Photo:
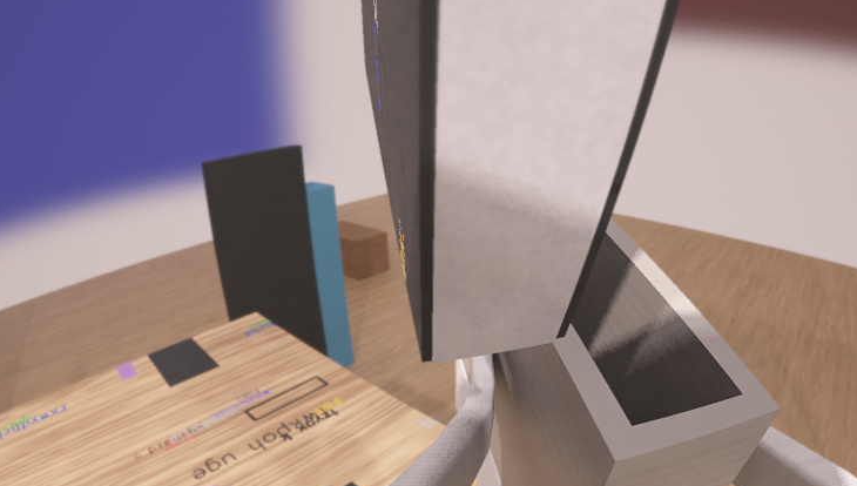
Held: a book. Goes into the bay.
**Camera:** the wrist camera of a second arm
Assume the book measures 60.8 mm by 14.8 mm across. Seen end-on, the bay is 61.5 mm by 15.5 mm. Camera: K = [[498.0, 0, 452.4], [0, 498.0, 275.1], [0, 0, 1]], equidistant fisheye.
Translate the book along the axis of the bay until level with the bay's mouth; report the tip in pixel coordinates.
(436, 247)
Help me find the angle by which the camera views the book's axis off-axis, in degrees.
52 degrees
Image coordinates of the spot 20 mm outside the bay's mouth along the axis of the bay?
(601, 131)
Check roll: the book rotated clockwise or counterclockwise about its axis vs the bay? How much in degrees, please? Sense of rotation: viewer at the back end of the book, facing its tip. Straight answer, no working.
Counterclockwise, 1 degree
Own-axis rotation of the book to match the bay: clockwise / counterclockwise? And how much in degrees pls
Clockwise, 1 degree
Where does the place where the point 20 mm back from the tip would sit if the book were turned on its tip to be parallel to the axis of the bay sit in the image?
(435, 18)
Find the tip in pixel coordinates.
(436, 164)
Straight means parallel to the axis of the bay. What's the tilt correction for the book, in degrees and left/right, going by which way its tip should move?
4° right
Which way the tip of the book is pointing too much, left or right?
It points too much to the left.
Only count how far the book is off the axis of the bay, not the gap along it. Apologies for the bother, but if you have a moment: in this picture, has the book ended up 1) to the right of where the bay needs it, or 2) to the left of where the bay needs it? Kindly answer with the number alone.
2
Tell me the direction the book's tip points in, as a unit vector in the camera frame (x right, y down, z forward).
[-0.04, 0.63, 0.77]
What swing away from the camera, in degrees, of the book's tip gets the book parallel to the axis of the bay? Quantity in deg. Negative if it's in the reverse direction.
-16
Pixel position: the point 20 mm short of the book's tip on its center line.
(439, 29)
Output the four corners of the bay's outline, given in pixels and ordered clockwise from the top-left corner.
(481, 182), (554, 177), (743, 394), (631, 426)
